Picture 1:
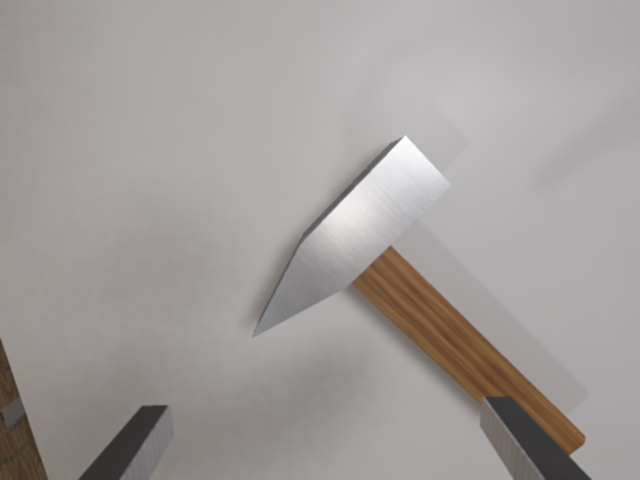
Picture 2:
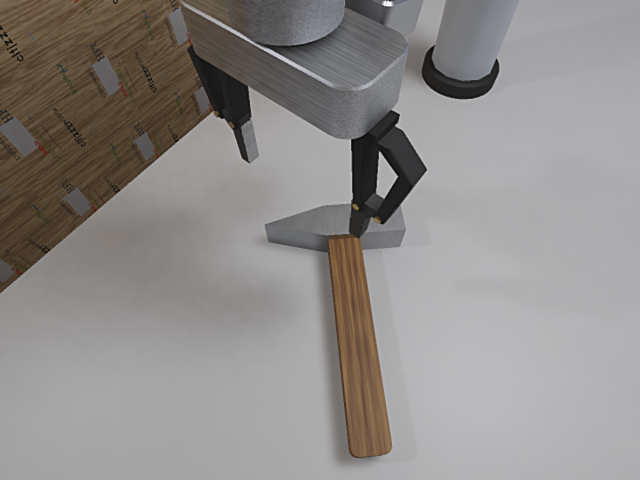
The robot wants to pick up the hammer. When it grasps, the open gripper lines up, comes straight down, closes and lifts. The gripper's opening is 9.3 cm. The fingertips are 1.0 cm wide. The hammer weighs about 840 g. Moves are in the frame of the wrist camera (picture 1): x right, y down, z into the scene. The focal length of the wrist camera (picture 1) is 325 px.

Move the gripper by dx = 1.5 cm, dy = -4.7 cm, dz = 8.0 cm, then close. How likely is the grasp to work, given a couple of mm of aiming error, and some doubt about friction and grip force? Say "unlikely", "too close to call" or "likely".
too close to call
